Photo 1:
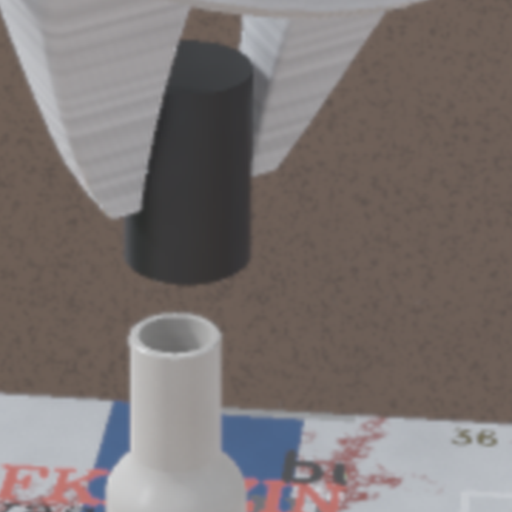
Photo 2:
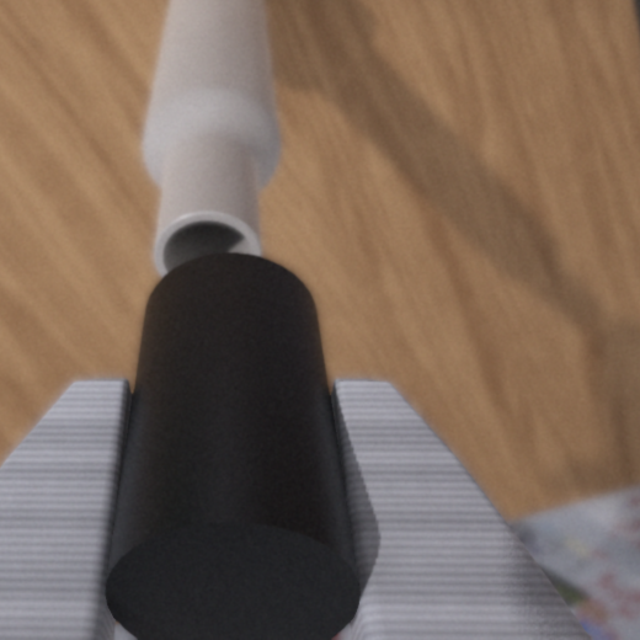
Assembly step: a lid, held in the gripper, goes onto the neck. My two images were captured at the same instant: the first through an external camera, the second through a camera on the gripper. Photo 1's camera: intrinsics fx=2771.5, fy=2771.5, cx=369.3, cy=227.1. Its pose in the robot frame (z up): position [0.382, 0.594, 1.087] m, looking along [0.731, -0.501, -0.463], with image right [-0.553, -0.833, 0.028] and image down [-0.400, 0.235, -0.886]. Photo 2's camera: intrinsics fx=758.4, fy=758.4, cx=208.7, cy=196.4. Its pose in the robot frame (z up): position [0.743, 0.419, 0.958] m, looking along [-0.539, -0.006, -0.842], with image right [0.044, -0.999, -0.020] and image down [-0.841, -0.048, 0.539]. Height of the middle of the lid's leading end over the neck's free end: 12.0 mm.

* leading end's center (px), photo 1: (187, 255)
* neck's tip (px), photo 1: (175, 334)
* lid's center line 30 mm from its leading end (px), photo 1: (187, 67)
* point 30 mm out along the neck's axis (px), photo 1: (174, 150)
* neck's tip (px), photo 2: (207, 257)
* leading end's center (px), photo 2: (230, 320)
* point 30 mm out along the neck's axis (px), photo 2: (200, 467)
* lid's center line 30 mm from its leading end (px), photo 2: (232, 598)
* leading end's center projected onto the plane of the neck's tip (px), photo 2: (230, 252)
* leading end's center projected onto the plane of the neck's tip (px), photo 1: (187, 327)
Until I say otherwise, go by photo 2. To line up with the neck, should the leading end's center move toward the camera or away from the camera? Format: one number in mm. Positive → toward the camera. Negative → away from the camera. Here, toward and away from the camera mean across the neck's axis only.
-1
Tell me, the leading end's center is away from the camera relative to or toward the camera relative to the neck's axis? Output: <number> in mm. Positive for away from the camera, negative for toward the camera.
-1
